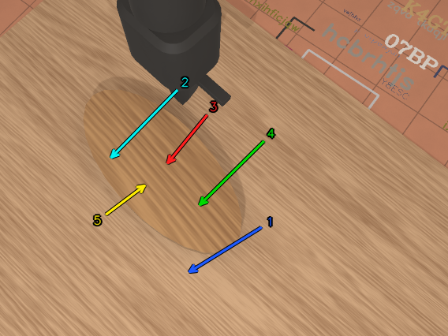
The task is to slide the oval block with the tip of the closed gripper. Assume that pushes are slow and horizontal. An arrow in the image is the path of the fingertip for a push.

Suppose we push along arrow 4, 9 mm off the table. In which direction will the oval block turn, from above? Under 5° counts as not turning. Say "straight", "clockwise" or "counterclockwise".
clockwise
